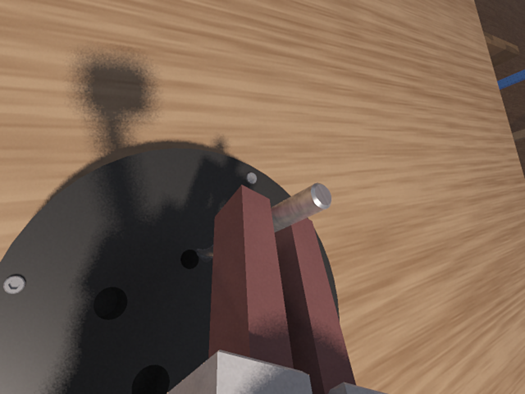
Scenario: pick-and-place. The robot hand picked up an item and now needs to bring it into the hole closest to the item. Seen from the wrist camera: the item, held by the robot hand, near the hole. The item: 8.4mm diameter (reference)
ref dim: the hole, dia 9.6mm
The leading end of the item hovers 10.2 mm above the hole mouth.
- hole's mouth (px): (189, 259)
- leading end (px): (202, 255)
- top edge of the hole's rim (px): (188, 249)
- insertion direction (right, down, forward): [-0.56, 0.20, 0.81]
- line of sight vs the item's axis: 29 degrees
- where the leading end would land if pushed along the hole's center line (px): (193, 256)
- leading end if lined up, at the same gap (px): (198, 258)
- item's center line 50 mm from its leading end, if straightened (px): (260, 246)

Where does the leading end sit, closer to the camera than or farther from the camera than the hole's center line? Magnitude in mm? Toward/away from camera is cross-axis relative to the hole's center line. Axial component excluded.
farther, 2.2 mm

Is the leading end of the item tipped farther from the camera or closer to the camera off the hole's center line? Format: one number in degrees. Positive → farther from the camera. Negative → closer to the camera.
-3

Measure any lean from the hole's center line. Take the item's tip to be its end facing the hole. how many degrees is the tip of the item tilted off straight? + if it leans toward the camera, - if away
+3°

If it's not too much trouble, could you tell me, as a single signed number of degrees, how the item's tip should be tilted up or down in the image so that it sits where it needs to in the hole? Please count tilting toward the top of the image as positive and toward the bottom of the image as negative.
+9°

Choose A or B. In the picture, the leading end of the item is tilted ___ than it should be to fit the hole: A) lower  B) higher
A
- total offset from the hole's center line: 2.4 mm
